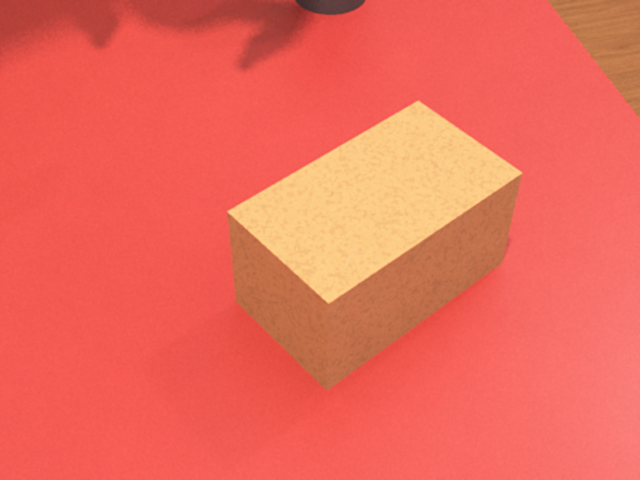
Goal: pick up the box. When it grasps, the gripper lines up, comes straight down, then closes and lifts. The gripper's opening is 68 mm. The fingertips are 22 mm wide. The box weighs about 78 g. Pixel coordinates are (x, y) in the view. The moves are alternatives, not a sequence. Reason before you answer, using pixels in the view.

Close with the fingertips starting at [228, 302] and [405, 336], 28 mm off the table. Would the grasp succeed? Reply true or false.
Way in: clear.
The fingers overlap it by 26 mm from their tips.
They meet a corner or a slope.
That's too steep for friction to hold.
Answer: false

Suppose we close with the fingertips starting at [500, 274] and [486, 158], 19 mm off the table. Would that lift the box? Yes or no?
Way in: clear.
The fingers overlap it by 34 mm from their tips.
They meet a corner or a slope.
That's too steep for friction to hold.
Answer: No

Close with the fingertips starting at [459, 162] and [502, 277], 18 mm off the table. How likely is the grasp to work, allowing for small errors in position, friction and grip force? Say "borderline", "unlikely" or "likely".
Way in: clear.
The fingers overlap it by 36 mm from their tips.
They meet a corner or a slope.
That's too steep for friction to hold.
Answer: unlikely

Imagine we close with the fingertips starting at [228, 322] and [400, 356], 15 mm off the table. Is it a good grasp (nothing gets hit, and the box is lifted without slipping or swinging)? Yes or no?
Way in: clear.
The fingers overlap it by 39 mm from their tips.
They meet a corner or a slope.
That's too steep for friction to hold.
Answer: No

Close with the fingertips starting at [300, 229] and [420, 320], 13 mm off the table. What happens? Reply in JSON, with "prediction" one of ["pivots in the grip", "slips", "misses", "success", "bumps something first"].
Way in: clear.
The fingers overlap it by 41 mm from their tips.
Width at the pads: 58 mm
Once gripped, the pads press on it head-on.
Weight: about 78 g
Center of mass: [374, 239], 9 mm horizontally from the middle of where it's gripped
The pads can hold that.
Answer: {"prediction": "success"}

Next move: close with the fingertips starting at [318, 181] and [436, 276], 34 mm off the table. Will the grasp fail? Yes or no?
Way in: clear.
The fingers overlap it by 20 mm from their tips.
Width at the pads: 57 mm
Once gripped, the pads press on it head-on.
Weight: about 78 g
Center of mass: [374, 239], 1 mm horizontally from the middle of where it's gripped
The pads can hold that.
Answer: No
